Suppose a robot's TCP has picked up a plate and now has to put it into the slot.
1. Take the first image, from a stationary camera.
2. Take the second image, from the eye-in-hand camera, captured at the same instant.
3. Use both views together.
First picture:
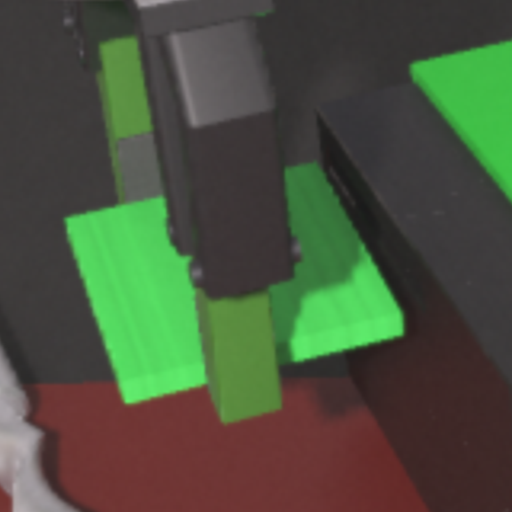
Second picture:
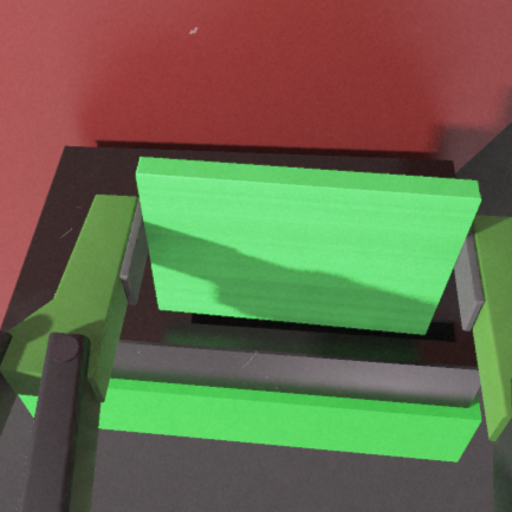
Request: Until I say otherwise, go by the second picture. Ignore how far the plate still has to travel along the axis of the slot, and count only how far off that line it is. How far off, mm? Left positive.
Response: 7.4 mm
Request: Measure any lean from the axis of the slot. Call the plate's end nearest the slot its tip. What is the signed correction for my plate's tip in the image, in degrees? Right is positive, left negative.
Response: 2°
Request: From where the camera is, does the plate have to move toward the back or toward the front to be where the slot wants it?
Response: back
